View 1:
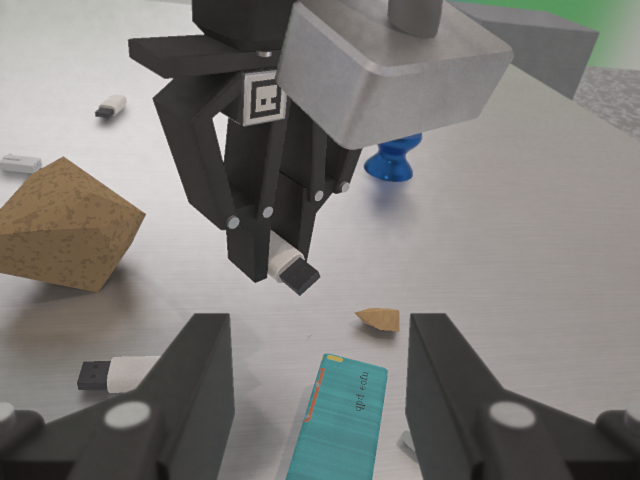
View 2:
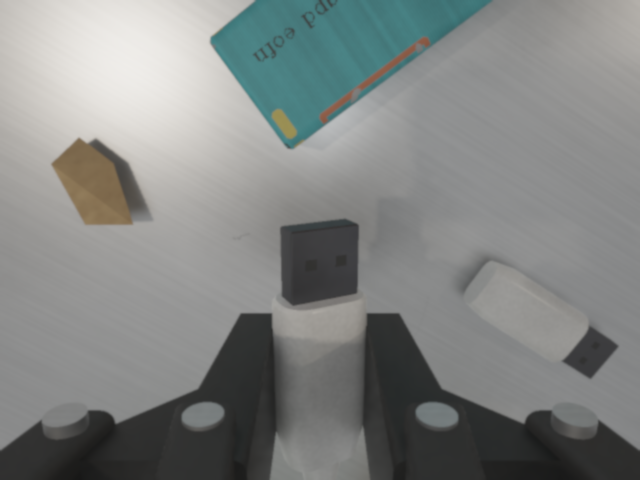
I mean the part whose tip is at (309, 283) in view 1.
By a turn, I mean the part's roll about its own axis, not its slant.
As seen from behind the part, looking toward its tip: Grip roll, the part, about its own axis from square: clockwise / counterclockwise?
Clockwise
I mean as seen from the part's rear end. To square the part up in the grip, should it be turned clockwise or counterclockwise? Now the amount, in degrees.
Counterclockwise, 26.7°
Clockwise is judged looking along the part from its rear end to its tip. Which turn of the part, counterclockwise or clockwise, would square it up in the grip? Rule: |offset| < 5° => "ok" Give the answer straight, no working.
Counterclockwise
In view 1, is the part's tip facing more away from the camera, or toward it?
Toward
